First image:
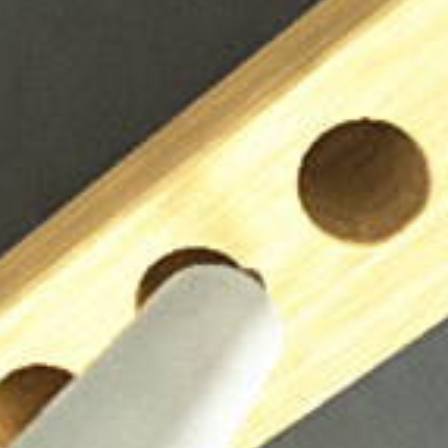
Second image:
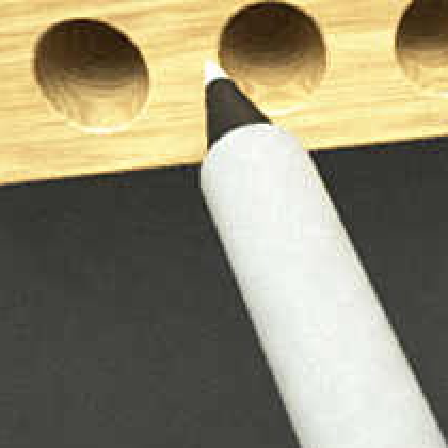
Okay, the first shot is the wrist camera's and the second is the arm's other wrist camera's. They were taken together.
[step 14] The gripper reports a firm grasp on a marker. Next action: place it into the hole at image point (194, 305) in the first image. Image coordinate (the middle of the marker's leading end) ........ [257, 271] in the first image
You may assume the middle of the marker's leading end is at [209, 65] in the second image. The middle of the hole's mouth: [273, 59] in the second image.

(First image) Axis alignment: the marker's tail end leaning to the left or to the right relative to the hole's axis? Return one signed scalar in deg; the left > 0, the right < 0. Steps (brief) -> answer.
Leading end at [257, 271]
50 mm back along its center line: [172, 383]
If it were straight, that would be at [283, 391]
The difference has a component of 108.5 px to the left
At about 8.48 px/mm, that's 108.5 / 8.48 = 12.8 mm
Its tail end leans asin(12.8 / 50) = 15° that way, so its leading end points to the right
Answer: 15

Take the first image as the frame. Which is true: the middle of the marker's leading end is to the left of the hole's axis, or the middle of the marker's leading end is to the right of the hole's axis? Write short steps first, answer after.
Leading end at [257, 271], hole at [194, 305]
Gap along the axis ≈ 1.9 mm
Pushed straight in, it lands at [256, 268]
Its miss has a component of 66.1 px to the right
Scale that way ≈ 6.52 px/mm
Offset = 66.1 / 6.52 = 10.1 mm
Answer: Right

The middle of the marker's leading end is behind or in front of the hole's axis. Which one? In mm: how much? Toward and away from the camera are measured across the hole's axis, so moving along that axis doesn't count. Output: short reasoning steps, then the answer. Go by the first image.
The first image: leading end at [257, 271], hole at [194, 305]
The second image: leading end at [209, 65], hole at [273, 59]
Let g be the gap along the axis, d the offset away from the first image's camera, and s the offset to the right in the first image
s ≈ 10.1 mm
In the first image it looks -4.7 mm out along the axis: 0.31 g + 0.95 d - 0.07 s = -4.7
In the second image it looks -0.3 mm out along the axis: 0.43 g - 0.77 d - 0.47 s = -0.3
Solving: g = 1.8 mm, d = -4.8 mm
Answer: In front, 4.8 mm
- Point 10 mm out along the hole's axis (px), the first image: [196, 326]
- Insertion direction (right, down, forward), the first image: [0.17, -0.26, 0.95]
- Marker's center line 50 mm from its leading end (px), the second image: [296, 267]
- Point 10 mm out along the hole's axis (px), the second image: [277, 87]
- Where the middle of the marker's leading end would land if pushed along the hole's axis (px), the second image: [209, 60]

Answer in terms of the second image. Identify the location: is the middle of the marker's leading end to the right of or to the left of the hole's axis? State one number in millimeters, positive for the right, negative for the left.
-11.2

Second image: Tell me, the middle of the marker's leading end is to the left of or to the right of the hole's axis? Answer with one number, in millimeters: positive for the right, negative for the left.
-11.2
